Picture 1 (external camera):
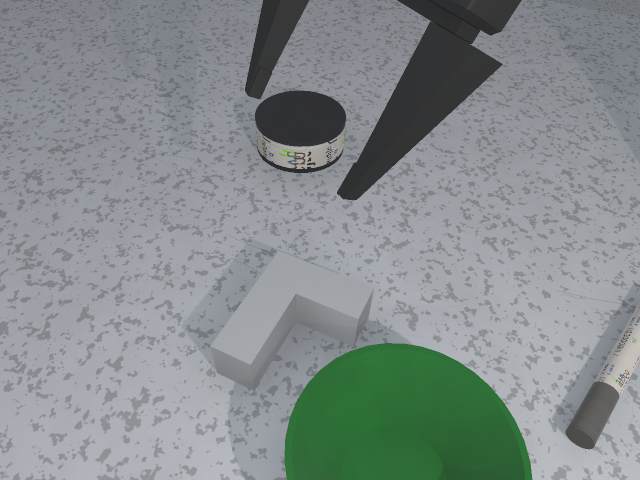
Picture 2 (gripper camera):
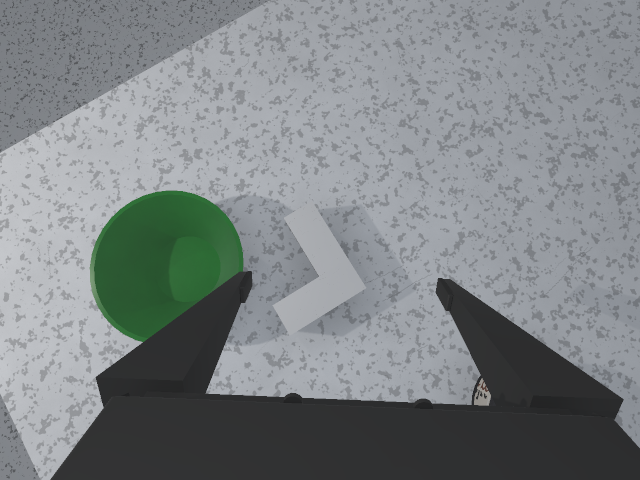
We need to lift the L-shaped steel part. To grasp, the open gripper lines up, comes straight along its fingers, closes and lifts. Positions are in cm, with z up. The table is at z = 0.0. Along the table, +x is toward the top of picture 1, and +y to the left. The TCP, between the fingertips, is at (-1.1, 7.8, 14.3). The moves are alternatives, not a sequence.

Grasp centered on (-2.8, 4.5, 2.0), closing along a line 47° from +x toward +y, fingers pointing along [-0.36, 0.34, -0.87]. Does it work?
No.

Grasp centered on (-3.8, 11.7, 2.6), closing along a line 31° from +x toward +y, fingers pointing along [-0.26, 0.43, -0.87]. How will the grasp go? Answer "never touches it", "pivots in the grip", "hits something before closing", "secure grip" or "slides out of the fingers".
pivots in the grip

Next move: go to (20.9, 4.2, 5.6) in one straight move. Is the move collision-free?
Yes
